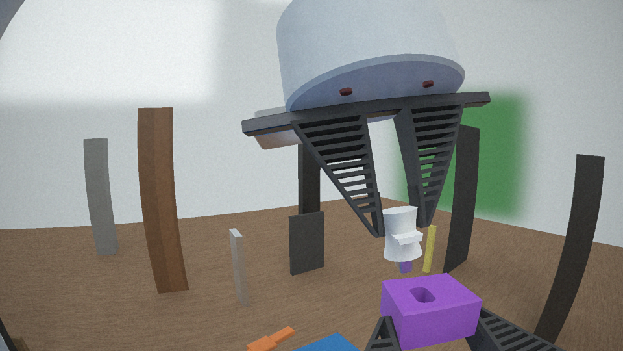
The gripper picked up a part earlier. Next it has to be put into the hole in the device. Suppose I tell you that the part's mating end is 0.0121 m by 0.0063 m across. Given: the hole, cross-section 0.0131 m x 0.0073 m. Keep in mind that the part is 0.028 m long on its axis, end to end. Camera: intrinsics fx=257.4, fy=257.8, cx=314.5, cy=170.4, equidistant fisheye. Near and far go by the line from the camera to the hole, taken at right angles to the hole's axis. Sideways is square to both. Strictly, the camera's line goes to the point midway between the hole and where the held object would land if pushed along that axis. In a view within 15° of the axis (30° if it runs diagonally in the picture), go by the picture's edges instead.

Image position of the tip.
[404, 268]

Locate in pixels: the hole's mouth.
[422, 294]

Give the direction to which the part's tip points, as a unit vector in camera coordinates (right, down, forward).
[0.15, 0.99, -0.07]

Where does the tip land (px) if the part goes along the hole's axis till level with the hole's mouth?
[404, 271]

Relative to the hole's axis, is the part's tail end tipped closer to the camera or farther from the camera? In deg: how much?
0.1° farther

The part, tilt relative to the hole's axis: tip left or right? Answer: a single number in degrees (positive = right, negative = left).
8.8

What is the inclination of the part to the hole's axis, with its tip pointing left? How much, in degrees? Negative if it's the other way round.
-8.8

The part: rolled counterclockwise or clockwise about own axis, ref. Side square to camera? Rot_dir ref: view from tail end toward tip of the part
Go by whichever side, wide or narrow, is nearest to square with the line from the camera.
counterclockwise

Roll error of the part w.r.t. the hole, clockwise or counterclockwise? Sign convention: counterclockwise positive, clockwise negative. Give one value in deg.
-4.1

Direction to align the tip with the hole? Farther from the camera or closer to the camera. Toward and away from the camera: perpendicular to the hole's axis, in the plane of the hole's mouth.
closer
